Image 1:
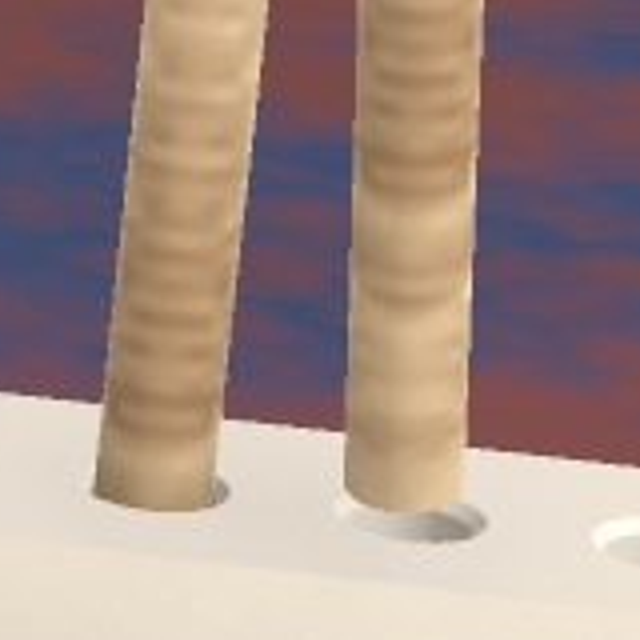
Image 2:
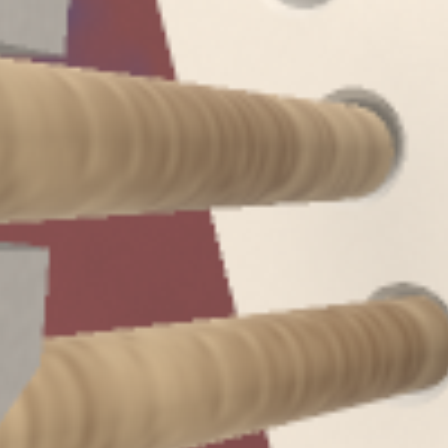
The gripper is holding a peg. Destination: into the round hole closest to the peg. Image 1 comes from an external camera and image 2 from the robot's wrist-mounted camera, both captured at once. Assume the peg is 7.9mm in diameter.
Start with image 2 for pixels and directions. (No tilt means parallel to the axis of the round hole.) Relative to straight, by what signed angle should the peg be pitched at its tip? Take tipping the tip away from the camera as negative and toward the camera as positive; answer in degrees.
+10°

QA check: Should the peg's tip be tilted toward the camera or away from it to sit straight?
The tip should be tilted 10° toward the camera.

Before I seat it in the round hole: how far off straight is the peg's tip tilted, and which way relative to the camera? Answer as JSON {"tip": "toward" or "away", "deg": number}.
{"tip": "away", "deg": 10}

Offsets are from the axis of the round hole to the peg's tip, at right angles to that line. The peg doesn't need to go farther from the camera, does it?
Yes, it does.

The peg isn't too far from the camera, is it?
No, it isn't.

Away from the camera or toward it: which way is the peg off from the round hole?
toward
